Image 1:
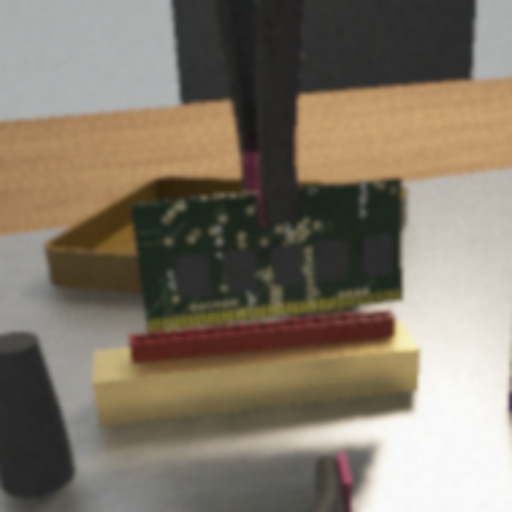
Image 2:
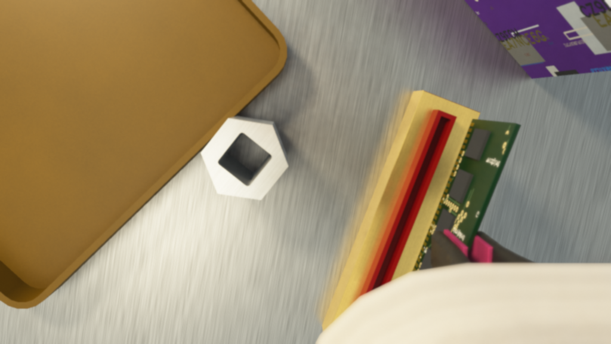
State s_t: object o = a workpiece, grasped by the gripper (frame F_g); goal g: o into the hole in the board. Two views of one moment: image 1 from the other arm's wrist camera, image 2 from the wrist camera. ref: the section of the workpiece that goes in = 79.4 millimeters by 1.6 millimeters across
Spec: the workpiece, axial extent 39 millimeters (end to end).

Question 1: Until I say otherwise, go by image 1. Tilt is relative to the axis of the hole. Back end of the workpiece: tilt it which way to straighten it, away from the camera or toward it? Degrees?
Toward the camera, 2°

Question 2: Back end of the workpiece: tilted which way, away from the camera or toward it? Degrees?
Away from the camera, 2°

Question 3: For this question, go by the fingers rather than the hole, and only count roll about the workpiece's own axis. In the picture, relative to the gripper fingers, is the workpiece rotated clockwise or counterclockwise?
It's rotated clockwise.

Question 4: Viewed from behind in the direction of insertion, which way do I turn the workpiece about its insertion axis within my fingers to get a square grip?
Anticlockwise

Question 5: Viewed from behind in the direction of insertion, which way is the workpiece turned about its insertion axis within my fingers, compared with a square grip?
Clockwise

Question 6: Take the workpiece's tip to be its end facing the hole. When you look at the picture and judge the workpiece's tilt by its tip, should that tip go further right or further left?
The tip should go further left.

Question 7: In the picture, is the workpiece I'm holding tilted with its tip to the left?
No

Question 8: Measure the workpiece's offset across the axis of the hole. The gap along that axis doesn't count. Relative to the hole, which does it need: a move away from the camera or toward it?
away

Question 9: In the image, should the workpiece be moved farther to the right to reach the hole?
No
